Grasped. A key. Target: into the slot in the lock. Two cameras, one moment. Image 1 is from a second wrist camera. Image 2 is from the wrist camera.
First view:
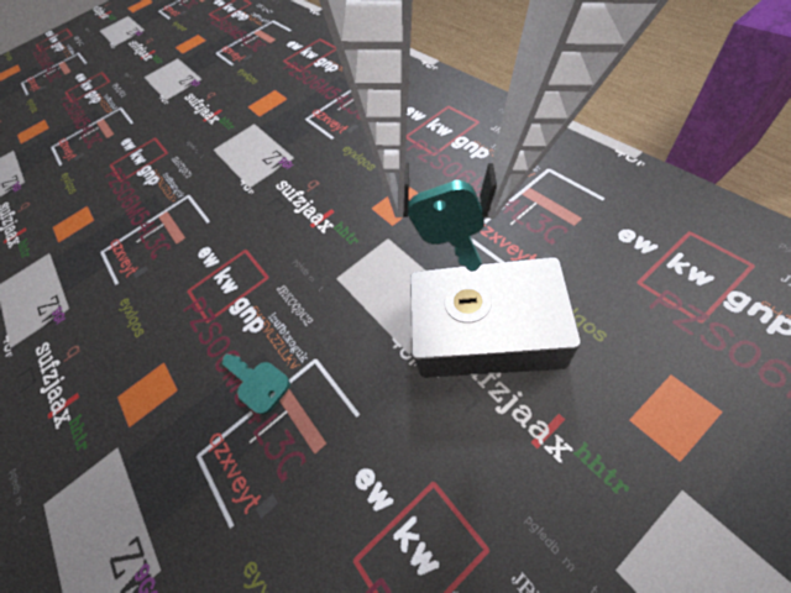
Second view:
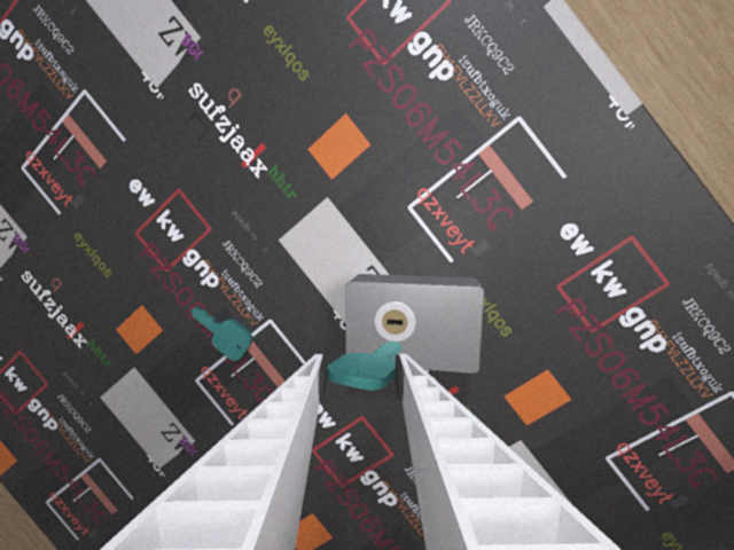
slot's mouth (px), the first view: (467, 301)
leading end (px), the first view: (473, 269)
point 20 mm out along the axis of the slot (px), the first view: (466, 278)
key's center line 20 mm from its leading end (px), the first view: (459, 240)
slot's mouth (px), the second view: (394, 322)
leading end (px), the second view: (394, 343)
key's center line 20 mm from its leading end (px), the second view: (378, 357)
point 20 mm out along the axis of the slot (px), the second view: (390, 334)
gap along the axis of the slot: 29 mm
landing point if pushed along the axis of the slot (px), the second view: (400, 325)
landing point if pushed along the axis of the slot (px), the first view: (474, 303)
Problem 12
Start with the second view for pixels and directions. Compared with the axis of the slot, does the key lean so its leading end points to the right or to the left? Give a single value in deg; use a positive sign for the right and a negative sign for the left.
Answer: 14.8
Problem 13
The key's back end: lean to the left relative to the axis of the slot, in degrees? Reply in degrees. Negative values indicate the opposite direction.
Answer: 14.8
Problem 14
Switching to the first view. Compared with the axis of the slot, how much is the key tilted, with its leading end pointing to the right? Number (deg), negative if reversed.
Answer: 14.8
